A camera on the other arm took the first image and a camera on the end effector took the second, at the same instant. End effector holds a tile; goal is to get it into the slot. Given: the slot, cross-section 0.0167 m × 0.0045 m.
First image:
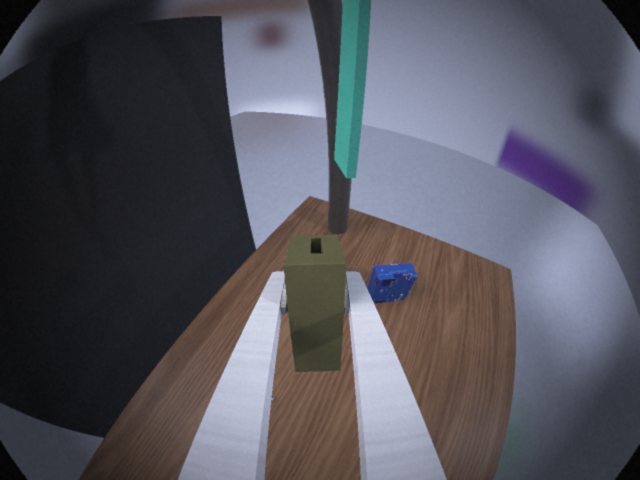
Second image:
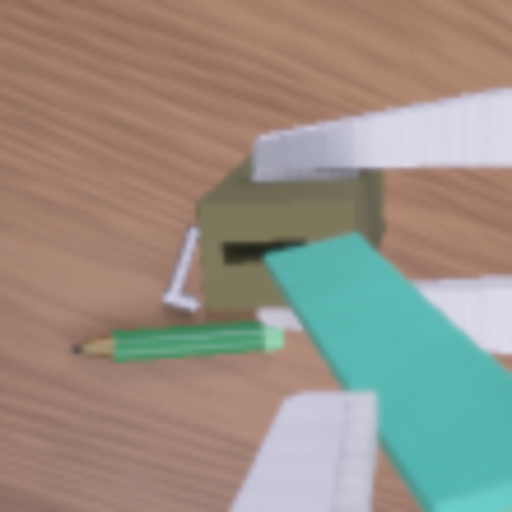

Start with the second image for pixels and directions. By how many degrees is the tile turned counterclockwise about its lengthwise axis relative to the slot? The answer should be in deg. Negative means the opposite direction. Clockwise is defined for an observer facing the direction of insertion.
8

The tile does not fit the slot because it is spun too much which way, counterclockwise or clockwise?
counterclockwise

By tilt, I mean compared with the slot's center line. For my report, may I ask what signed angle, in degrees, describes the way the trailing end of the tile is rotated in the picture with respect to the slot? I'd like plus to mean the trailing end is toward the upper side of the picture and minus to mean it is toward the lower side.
+2°

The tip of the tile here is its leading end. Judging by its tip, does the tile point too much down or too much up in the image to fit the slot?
down

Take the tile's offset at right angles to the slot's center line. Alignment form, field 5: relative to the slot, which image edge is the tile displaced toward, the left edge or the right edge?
Right edge

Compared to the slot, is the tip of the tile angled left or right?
Left.

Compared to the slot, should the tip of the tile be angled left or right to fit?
Right.

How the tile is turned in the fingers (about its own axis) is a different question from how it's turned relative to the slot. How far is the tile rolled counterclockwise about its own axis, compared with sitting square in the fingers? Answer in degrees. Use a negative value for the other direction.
8

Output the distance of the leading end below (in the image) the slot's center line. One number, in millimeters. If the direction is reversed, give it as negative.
-9.0

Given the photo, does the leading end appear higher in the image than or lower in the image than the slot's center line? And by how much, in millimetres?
9.0 mm higher
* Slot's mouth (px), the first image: (316, 245)
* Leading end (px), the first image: (344, 168)
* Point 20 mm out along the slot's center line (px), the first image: (315, 195)
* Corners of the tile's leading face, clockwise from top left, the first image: (334, 159), (342, 159), (355, 178), (346, 178)
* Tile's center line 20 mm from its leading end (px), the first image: (349, 104)
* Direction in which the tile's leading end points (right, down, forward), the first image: [-0.03, 0.74, 0.67]
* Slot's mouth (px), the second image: (265, 252)
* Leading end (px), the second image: (311, 252)
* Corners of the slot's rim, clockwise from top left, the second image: (221, 241), (307, 240), (309, 263), (223, 264)
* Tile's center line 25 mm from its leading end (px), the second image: (347, 294)
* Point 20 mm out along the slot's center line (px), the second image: (242, 285)
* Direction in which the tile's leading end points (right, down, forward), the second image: [-0.33, -0.24, 0.91]
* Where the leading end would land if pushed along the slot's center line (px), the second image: (337, 205)
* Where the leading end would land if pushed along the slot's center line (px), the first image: (342, 259)
